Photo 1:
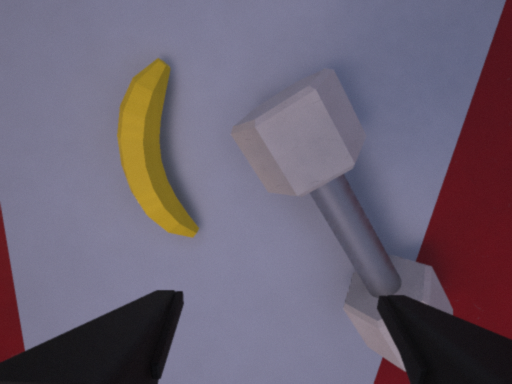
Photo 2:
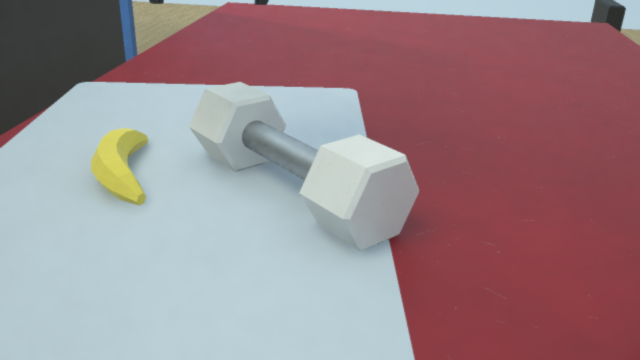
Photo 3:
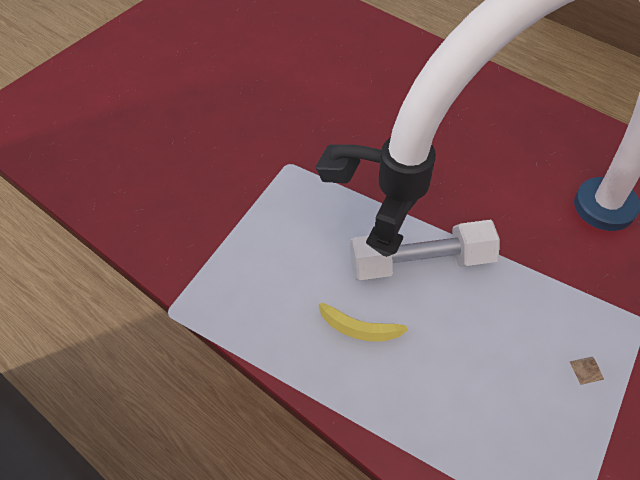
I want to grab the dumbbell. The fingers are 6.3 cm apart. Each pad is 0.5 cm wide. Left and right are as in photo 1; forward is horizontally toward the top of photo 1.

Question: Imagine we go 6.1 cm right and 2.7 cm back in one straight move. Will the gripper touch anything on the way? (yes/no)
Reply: no
